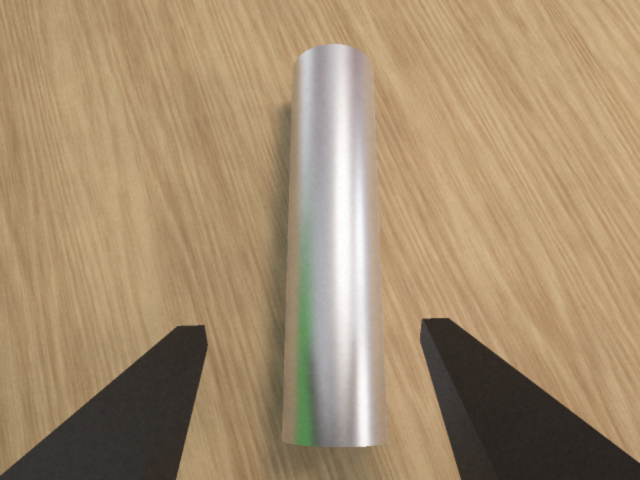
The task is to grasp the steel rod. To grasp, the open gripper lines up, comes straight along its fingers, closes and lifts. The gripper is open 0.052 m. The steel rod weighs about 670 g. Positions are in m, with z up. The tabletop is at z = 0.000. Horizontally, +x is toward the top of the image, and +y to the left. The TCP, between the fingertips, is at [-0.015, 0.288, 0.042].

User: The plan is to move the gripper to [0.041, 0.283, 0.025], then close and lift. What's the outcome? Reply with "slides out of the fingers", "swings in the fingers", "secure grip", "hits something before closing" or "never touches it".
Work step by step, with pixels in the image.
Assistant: Open fingertips: [249, 161] and [412, 158]
Their height above the table: 0.025 m
Way in: clear.
The fingers overlap it by 0.011 m from their tips.
They meet a corner or a slope.
That's too steep for friction to hold.
Answer: slides out of the fingers

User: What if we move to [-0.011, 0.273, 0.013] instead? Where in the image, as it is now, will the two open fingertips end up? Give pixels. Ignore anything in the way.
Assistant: [281, 332] and [449, 327]

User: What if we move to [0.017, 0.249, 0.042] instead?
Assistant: [366, 209] and [561, 205]

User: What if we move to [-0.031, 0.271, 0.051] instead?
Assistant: [273, 407] and [516, 399]

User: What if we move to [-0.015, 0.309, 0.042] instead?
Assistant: [119, 334] and [335, 328]
